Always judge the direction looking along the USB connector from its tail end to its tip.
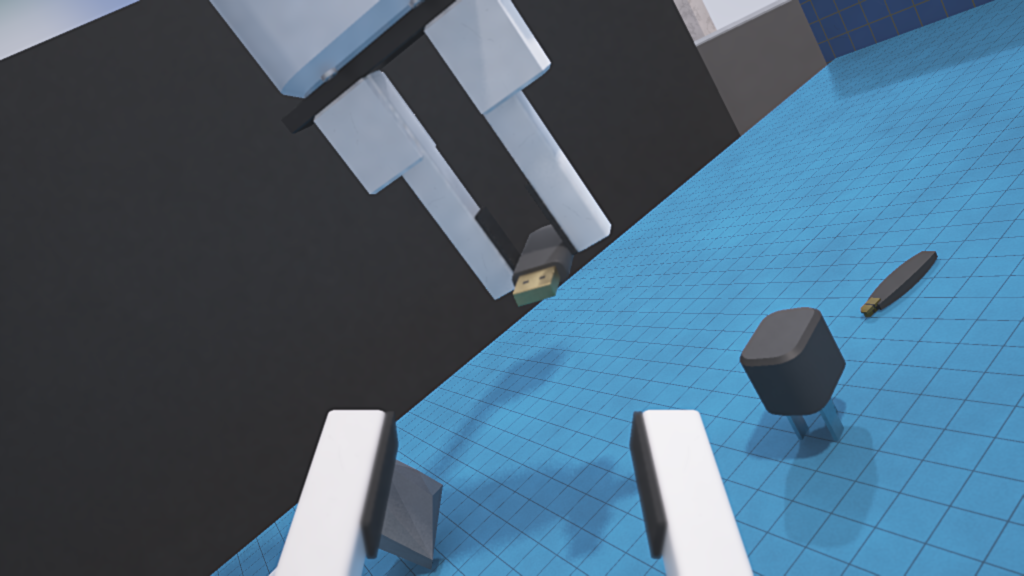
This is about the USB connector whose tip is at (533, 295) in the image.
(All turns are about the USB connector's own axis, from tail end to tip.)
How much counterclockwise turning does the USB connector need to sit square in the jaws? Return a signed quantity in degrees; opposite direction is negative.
-13
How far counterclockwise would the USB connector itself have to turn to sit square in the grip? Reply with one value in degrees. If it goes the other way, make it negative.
-13
